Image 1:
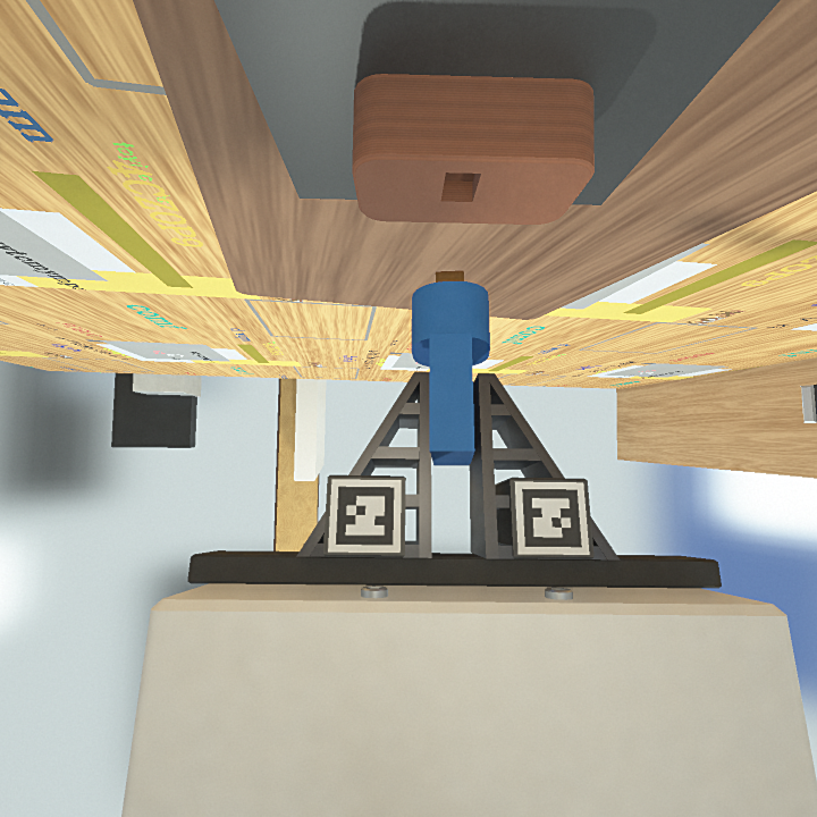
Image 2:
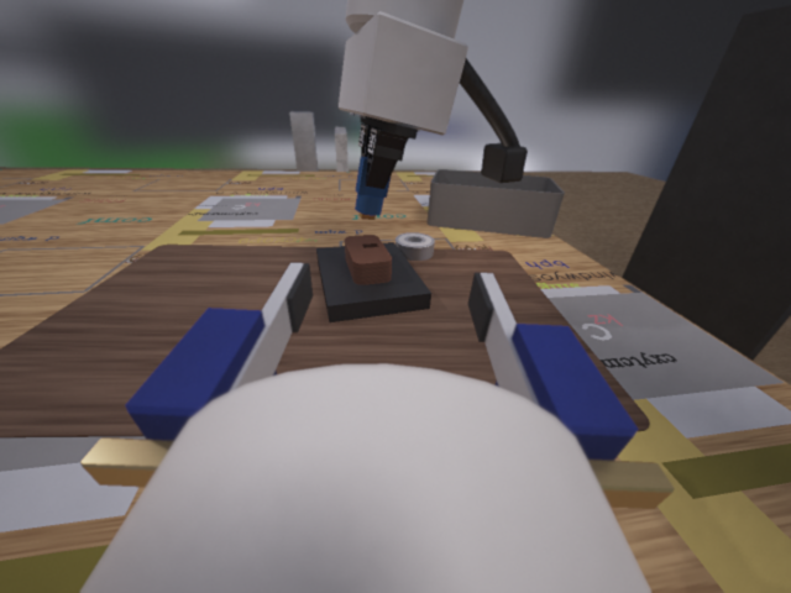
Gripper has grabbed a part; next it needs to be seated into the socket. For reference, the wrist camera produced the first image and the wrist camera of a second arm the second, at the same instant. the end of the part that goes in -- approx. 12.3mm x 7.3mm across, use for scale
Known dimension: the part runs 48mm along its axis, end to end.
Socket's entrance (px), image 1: [459, 188]
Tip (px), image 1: [449, 282]
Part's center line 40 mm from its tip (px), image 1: [451, 427]
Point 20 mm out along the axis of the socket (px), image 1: [459, 261]
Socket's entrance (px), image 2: [370, 245]
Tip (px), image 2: [366, 218]
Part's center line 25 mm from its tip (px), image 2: [372, 189]
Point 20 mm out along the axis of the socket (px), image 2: [370, 224]
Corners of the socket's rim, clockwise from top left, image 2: [362, 244], [376, 243], [379, 246], [364, 248]
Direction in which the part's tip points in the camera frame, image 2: [-0.22, 0.86, 0.47]
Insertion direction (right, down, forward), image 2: [-0.03, 0.85, 0.52]
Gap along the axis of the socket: 24.9 mm
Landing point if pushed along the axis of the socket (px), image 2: [367, 244]
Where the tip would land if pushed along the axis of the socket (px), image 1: [450, 193]
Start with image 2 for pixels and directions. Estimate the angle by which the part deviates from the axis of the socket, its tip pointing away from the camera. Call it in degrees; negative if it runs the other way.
-2.3
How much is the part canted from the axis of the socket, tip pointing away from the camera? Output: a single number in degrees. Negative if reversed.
-2.3
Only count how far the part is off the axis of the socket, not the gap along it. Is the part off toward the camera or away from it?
away
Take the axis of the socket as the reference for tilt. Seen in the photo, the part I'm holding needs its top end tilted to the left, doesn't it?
Yes
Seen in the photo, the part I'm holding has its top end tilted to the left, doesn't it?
No
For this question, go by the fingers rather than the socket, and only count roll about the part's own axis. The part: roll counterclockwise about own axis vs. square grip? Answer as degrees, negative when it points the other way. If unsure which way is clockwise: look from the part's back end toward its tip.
6.4
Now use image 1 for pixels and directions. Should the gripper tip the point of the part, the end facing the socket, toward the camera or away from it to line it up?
Toward the camera
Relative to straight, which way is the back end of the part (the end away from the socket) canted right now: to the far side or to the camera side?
Camera side
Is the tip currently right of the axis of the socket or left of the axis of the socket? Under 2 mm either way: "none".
Left
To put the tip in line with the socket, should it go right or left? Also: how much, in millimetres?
Right, 2.5 mm
